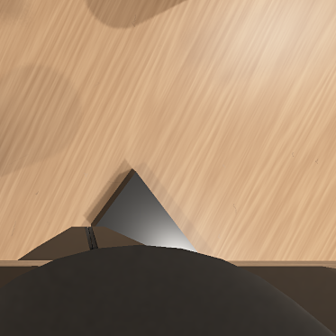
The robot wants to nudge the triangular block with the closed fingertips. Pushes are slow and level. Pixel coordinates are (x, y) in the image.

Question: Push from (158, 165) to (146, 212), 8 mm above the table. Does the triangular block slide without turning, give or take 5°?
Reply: No.
